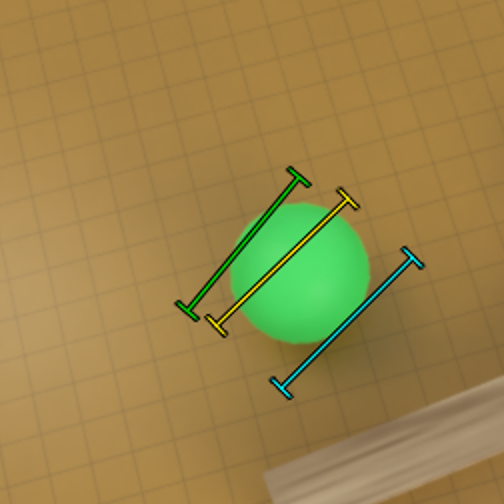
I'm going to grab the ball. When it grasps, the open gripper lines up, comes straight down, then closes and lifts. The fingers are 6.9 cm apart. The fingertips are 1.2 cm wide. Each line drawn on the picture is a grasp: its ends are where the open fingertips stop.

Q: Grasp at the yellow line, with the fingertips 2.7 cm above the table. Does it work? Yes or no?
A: Yes
